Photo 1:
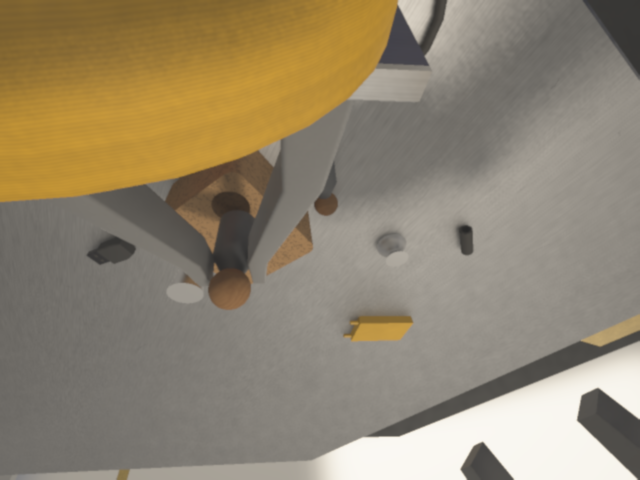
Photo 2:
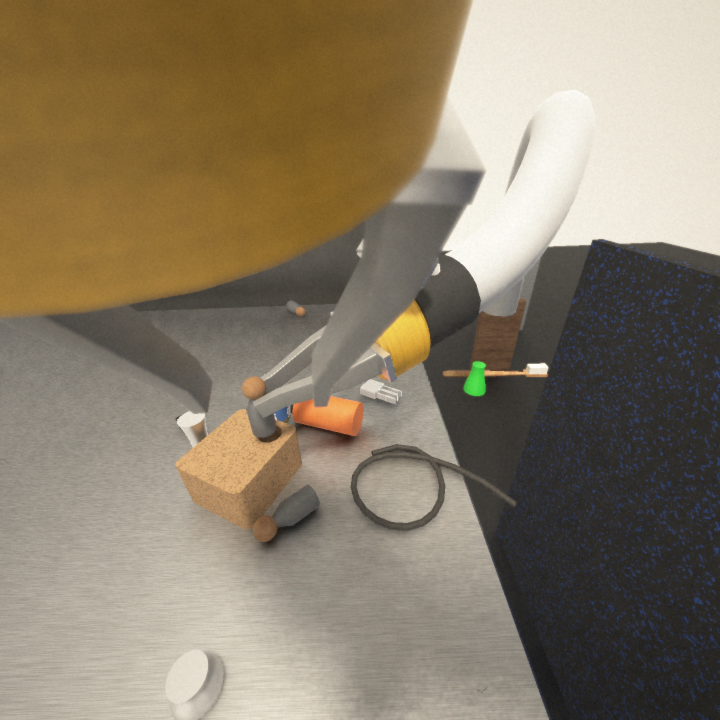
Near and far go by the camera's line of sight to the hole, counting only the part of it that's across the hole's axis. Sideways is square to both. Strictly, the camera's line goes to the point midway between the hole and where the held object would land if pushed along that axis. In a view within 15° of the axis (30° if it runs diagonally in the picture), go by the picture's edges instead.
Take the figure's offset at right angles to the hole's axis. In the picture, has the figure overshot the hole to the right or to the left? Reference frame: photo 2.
It has overshot to the left.

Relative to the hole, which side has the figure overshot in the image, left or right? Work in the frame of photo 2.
Left

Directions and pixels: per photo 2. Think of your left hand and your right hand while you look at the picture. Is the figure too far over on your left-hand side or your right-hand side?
It's too far over on the left-hand side.

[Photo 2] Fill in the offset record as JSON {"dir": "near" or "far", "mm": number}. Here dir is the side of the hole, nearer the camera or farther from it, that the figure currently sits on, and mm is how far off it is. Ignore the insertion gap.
{"dir": "near", "mm": 5}
